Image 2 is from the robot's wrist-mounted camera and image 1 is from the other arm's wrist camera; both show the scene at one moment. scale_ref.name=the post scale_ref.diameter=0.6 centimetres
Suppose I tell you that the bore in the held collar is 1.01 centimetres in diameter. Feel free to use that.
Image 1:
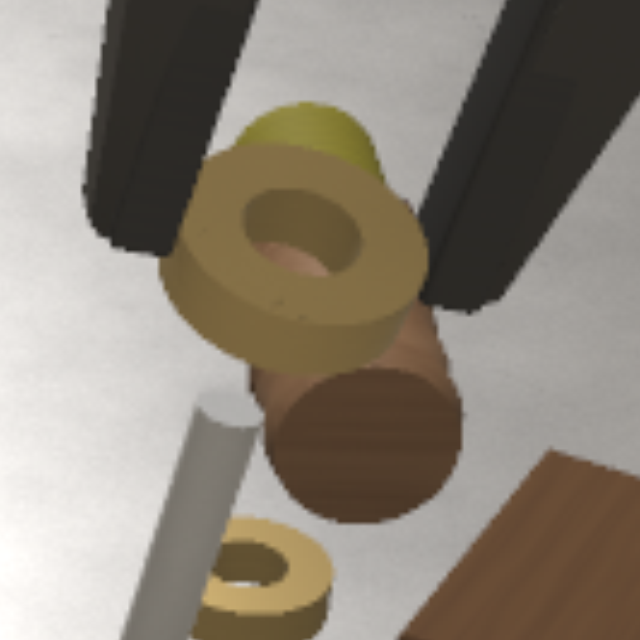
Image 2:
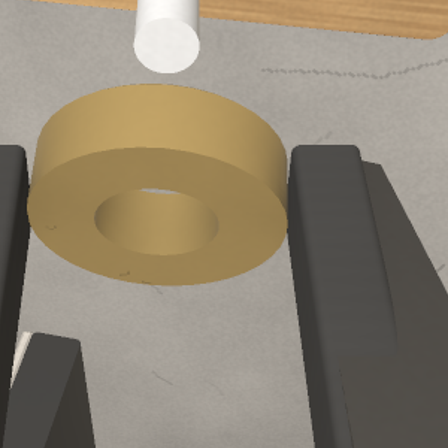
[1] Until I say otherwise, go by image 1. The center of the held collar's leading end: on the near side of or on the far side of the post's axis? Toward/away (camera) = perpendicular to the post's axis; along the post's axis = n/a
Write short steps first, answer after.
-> Image 1: leading end at (280, 285), post at (230, 408)
Image 2: leading end at (161, 160), post at (166, 46)
Let g be the gap along the axis, d the offset away from image 1's camera, and s the offset to the right in image 1
s ≈ 0.7 mm
In image 1 it looks 10.8 mm out along the axis: 0.88 g + 0.48 d = 10.8
In image 2 it looks 9.5 mm out along the axis: 0.54 g - 0.8 d + 0.25 s = 9.5
Solving: g = 13.6 mm, d = -2.5 mm
Answer: Near side

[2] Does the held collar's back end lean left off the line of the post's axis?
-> No

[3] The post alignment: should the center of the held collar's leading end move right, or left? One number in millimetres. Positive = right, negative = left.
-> -0.7

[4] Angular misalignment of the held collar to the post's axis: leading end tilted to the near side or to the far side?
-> Far side
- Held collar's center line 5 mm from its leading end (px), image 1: (298, 241)
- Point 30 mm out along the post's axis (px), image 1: (335, 91)
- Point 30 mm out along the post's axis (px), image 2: (156, 281)
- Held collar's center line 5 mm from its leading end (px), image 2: (157, 211)
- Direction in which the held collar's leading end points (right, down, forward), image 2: [0.07, -0.82, 0.56]
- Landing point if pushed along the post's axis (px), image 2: (165, 68)
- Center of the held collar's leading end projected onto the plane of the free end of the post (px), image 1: (234, 423)
